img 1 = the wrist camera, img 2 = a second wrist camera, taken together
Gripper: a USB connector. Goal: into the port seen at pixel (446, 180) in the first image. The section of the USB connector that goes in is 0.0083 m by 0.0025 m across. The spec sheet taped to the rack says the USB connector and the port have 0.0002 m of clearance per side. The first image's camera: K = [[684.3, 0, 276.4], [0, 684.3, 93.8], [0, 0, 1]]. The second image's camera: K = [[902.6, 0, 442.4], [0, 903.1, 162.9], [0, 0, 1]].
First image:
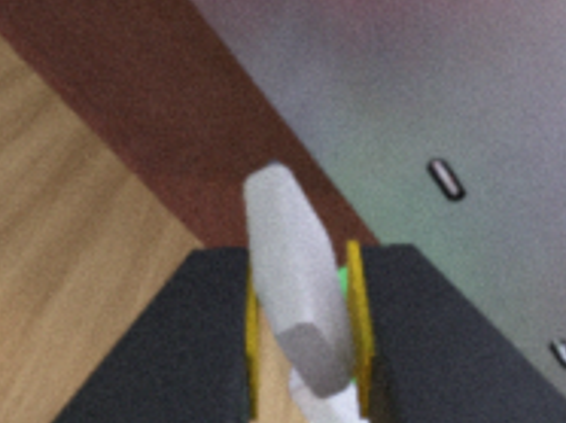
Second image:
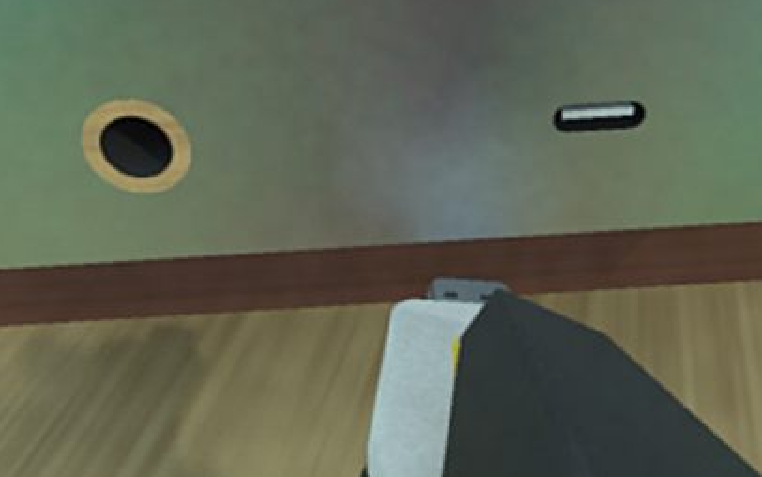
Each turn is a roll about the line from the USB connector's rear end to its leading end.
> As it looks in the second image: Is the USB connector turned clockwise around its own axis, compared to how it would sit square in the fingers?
No
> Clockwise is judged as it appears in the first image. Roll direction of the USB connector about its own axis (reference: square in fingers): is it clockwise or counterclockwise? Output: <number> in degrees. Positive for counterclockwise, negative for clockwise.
26
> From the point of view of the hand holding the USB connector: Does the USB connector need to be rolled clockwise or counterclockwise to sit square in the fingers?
Clockwise
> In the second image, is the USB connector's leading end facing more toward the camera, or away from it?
Away
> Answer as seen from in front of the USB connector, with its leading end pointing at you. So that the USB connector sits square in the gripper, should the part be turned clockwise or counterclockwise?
Counterclockwise
